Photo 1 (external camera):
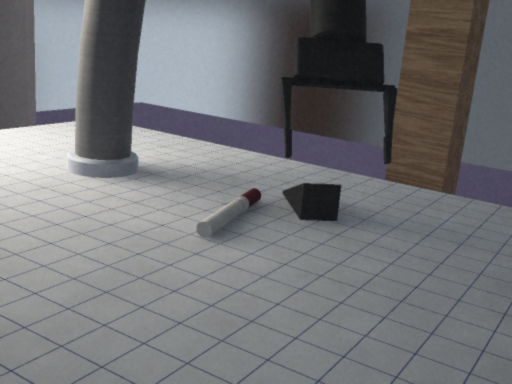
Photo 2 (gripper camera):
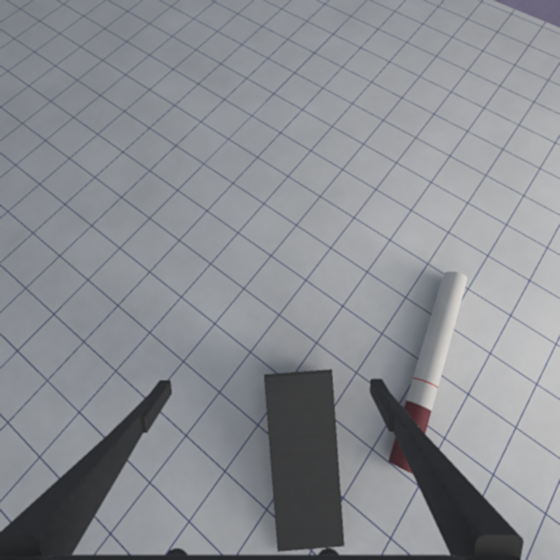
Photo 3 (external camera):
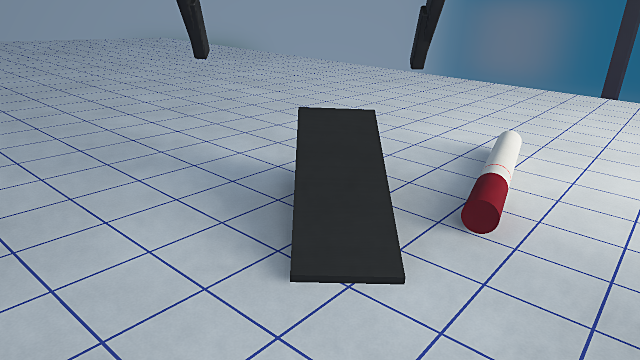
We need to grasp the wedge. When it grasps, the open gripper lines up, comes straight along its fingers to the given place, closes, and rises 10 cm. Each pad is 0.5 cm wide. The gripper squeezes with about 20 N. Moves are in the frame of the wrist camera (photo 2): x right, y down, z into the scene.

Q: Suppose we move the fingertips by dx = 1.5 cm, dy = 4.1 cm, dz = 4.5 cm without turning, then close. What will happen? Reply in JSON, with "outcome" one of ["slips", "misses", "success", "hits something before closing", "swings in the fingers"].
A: {"outcome": "success"}
